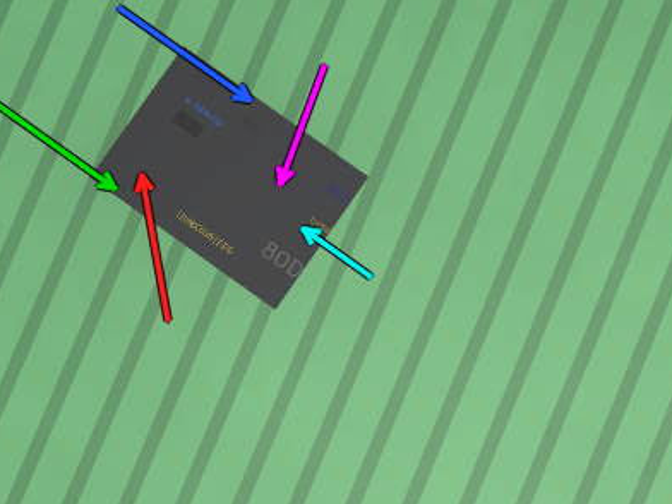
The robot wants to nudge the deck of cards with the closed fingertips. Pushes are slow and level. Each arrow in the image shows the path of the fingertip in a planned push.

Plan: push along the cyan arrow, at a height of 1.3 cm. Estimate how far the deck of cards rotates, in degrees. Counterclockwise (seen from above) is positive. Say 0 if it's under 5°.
0
